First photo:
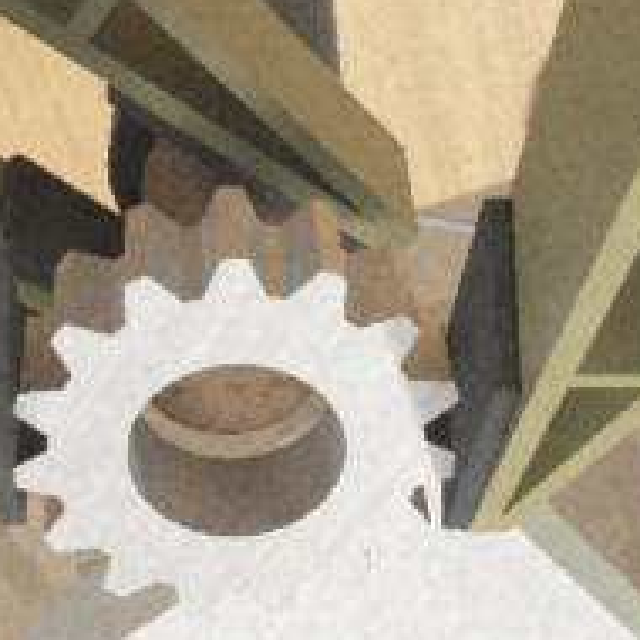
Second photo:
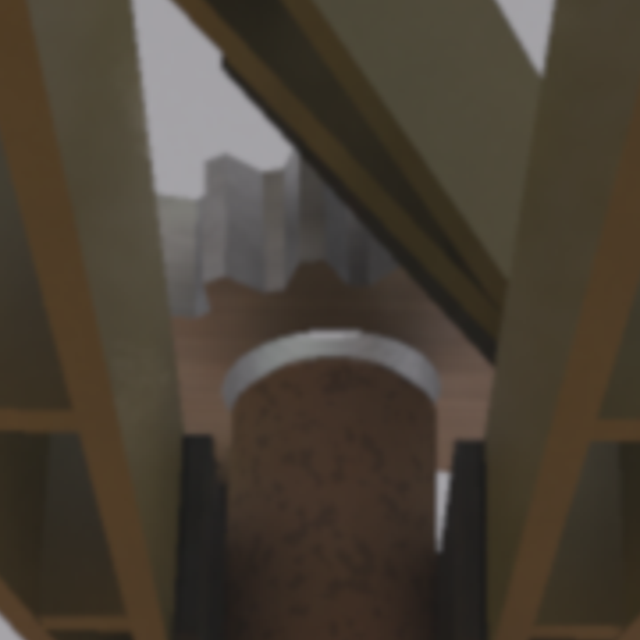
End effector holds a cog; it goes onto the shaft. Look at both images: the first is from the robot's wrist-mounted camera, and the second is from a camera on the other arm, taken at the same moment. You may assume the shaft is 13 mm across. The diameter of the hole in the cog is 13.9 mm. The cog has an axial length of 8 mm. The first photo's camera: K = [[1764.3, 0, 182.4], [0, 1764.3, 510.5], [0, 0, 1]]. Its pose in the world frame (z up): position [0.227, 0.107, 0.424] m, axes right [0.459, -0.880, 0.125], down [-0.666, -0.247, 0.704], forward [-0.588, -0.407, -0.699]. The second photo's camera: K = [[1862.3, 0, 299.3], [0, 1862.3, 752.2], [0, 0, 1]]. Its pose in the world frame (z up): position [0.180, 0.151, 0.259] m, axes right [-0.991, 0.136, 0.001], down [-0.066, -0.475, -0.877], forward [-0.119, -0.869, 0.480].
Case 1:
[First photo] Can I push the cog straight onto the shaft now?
Yes. It's lined up and straight, so guide it straight on.

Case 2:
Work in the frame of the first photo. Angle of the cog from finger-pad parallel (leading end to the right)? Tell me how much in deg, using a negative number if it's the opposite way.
-2.2
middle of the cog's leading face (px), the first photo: (232, 375)
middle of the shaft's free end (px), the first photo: (227, 370)
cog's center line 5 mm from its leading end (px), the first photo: (234, 421)
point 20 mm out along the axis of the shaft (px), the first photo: (226, 574)
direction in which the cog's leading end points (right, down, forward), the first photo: [-0.01, -0.64, 0.77]
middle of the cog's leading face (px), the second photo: (331, 392)
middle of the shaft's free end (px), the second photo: (334, 399)
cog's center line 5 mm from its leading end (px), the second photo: (330, 324)
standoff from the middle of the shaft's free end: 0.7 mm
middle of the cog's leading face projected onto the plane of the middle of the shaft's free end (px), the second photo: (331, 401)
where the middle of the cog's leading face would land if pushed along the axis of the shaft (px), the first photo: (232, 370)

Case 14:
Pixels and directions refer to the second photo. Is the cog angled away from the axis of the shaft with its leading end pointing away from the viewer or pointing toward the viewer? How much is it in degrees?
toward, 0.8 degrees
